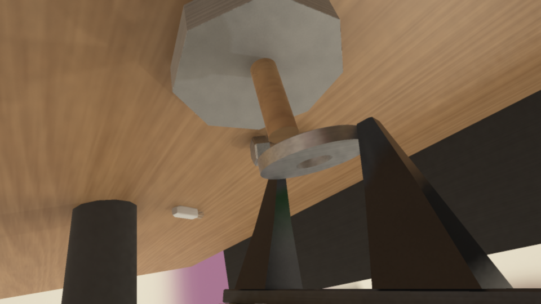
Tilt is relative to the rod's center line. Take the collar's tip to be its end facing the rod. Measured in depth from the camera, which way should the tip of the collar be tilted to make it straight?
Away from the camera

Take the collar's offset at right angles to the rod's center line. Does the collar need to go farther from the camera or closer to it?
Farther from the camera, by 5.8 mm.

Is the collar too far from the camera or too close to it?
Too close to the camera, by 5.8 mm.

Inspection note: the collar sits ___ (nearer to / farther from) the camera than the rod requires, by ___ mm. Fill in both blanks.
Nearer to, 5.8 mm

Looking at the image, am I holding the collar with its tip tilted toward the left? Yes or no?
No

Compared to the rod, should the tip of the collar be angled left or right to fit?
Left.

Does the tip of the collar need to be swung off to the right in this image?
No.

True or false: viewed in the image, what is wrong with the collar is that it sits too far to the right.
True
